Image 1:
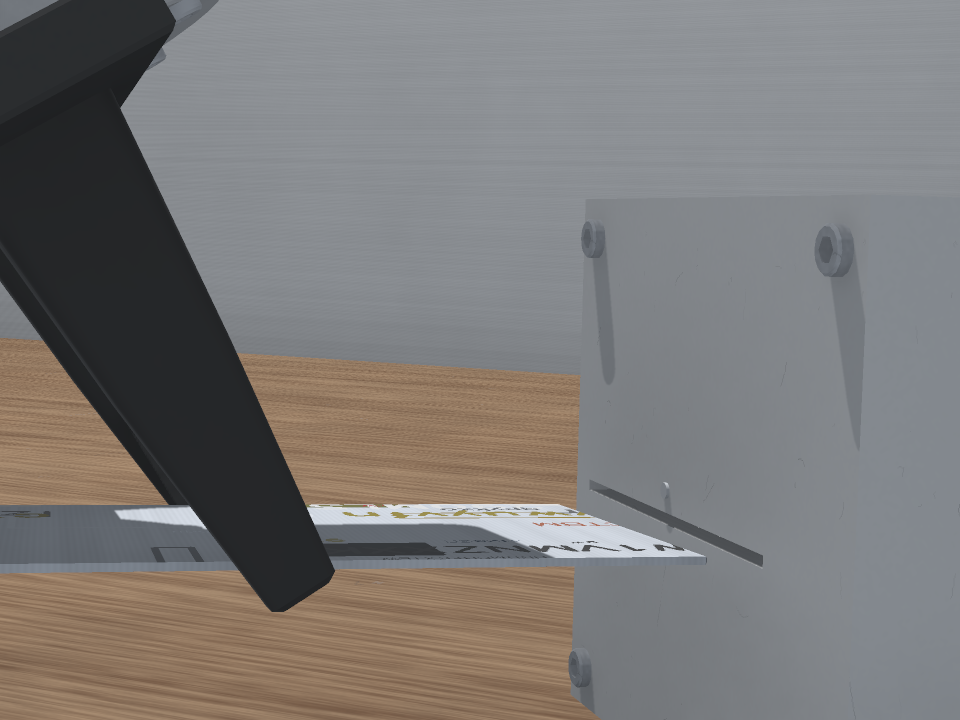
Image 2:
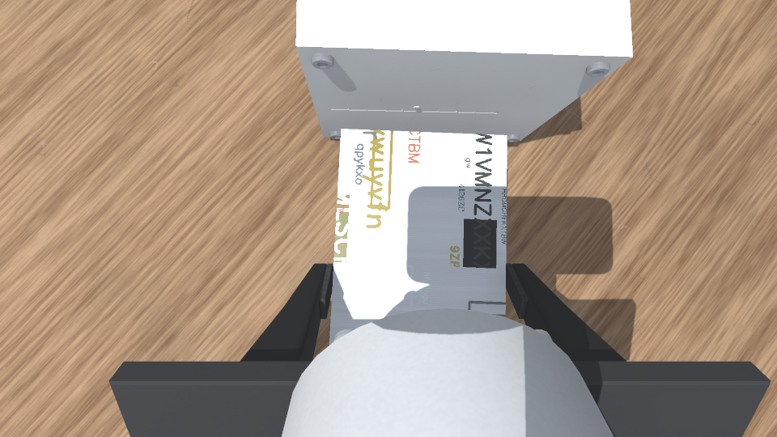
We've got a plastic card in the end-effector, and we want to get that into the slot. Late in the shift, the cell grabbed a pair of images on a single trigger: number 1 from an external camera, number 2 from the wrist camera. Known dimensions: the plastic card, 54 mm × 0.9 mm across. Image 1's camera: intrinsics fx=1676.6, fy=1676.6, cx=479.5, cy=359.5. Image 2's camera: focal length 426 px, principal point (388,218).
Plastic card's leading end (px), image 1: (623,530)
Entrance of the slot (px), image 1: (665,518)
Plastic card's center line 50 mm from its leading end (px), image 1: (213,533)
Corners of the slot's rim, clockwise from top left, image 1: (591,480), (759,553), (759,567), (591,490)
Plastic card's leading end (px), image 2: (423,132)
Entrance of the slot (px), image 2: (415,110)
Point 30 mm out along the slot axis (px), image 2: (415,202)
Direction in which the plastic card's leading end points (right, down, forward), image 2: [0.04, -0.99, 0.11]
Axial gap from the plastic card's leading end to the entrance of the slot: 7 mm
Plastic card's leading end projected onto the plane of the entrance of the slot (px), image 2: (423,111)
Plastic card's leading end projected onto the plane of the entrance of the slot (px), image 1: (674,528)
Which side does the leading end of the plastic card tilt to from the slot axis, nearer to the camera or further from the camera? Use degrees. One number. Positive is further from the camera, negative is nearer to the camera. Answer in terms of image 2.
1
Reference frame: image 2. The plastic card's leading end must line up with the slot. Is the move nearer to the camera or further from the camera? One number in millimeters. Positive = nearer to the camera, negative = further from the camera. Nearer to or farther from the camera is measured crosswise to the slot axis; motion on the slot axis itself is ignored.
1
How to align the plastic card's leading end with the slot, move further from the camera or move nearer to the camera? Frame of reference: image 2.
Nearer
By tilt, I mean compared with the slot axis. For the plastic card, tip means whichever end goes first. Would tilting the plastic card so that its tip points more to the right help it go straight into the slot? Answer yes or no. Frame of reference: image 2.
no
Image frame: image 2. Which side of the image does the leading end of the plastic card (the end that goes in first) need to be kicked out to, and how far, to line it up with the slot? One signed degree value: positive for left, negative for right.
2°
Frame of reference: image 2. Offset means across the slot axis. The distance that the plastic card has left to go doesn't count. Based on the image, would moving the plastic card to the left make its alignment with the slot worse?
No
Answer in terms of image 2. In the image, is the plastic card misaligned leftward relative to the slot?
No
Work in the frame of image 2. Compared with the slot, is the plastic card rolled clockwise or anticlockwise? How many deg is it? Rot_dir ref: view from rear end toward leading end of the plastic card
Anticlockwise, 4°
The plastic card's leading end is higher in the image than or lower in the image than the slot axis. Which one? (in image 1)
Lower
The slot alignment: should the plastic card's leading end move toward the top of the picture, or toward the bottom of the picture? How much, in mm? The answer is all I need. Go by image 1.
Up, 1 mm
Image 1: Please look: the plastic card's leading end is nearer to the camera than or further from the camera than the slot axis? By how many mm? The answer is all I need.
Nearer, 3 mm
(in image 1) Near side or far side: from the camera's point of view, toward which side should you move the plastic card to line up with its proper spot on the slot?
Far side
